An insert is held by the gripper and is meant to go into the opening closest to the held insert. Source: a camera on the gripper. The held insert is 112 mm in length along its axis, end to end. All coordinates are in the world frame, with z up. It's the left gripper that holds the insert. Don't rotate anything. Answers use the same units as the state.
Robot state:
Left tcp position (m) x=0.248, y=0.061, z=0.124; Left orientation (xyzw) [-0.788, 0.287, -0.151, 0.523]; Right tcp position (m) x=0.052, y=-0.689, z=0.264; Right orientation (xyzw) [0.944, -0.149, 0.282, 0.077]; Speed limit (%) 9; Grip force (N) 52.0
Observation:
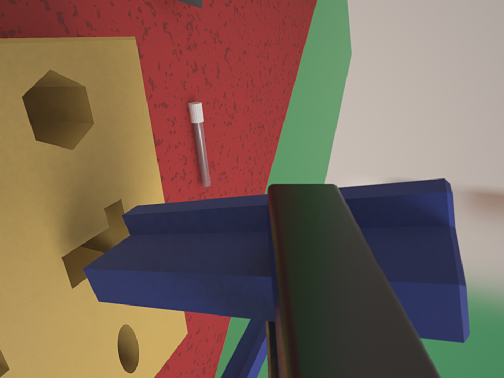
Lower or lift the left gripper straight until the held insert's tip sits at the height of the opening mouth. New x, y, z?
x=0.248, y=0.061, z=0.110

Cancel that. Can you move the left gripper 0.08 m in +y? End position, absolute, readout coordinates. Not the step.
x=0.248, y=0.141, z=0.124

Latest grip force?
52.0 N
